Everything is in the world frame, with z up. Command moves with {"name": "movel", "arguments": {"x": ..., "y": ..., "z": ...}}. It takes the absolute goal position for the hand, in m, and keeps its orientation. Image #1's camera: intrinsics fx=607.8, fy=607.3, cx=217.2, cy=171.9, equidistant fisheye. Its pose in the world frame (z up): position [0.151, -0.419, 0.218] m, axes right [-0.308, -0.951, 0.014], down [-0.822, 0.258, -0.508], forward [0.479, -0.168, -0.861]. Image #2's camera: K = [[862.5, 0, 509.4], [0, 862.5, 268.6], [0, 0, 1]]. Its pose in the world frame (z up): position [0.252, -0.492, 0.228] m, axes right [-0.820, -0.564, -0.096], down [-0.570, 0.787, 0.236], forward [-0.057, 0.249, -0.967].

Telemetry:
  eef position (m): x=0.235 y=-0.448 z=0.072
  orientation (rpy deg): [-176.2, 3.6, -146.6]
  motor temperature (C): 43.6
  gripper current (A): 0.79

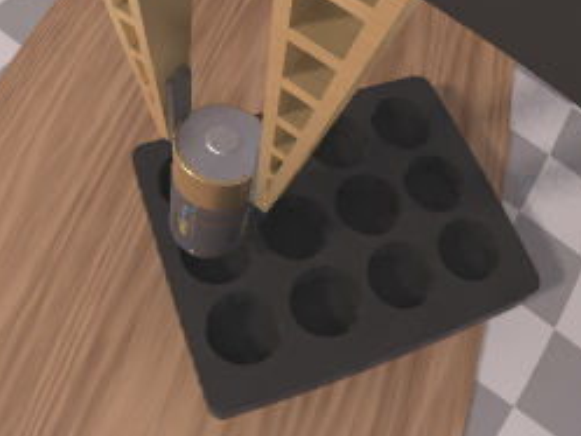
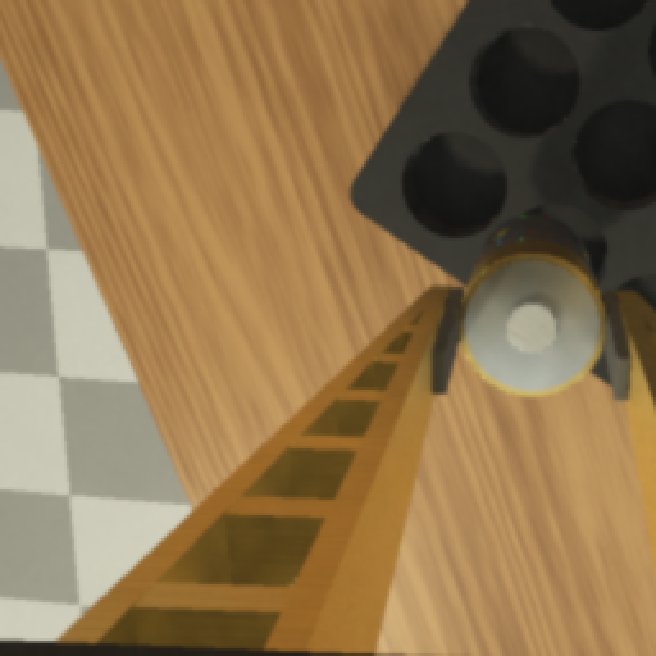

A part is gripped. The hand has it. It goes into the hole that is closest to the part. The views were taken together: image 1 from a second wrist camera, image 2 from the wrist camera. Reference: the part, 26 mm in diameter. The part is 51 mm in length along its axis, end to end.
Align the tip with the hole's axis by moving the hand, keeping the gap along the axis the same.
{"name": "movel", "arguments": {"x": 0.231, "y": -0.450, "z": 0.072}}
